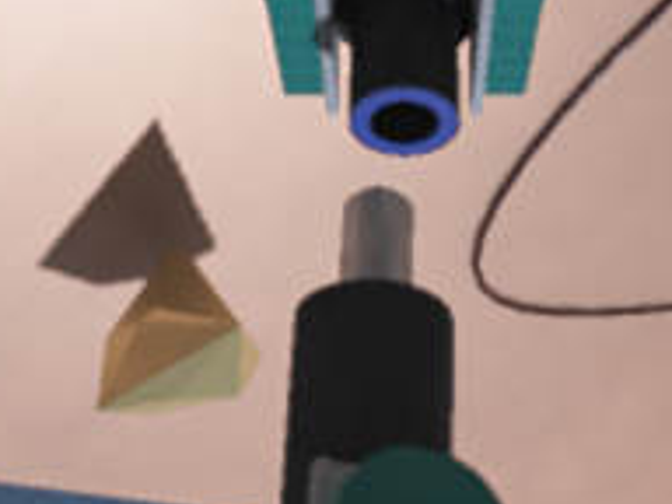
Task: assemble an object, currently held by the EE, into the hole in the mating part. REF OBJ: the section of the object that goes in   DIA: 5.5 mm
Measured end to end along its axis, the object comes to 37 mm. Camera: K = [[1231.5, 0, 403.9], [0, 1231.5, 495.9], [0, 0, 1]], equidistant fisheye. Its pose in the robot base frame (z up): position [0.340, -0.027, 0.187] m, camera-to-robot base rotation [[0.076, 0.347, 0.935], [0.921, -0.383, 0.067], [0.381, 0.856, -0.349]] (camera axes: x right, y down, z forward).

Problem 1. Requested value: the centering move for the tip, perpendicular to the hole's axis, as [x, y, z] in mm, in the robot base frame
[3.3, 1.5, 0.7]
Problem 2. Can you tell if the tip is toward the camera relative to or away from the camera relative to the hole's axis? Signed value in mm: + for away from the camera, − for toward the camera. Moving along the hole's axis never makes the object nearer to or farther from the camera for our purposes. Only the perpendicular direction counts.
-3.1
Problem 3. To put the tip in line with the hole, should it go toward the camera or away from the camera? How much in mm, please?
away, 3.1 mm
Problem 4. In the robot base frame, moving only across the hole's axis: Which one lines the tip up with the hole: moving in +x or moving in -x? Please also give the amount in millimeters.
+x, 3.3 mm
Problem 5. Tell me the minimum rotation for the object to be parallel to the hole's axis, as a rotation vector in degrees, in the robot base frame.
[-1, 1, 1]
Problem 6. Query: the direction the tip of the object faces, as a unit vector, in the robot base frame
[0.05, 0.40, -0.91]
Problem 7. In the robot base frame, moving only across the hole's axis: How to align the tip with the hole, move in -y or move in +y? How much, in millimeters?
+y, 1.5 mm
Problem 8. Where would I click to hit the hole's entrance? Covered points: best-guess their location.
(404, 122)
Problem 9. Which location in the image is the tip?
(379, 201)
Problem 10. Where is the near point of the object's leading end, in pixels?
(378, 186)
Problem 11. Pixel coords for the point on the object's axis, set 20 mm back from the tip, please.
(369, 432)
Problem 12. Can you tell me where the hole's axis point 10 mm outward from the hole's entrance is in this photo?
(404, 219)
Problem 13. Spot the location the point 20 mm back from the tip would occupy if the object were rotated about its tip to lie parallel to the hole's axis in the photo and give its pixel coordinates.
(376, 435)
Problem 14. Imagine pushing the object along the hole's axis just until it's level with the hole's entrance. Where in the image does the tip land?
(380, 98)
